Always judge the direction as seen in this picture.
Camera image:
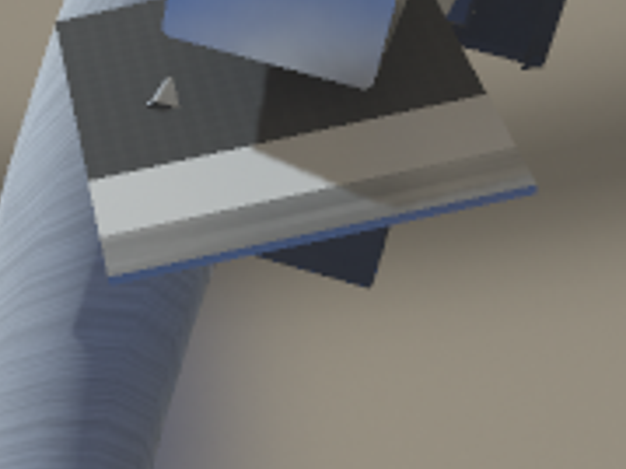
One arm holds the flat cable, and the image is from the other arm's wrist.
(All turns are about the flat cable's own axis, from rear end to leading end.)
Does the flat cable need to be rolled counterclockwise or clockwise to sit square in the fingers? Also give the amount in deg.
clockwise, 18°
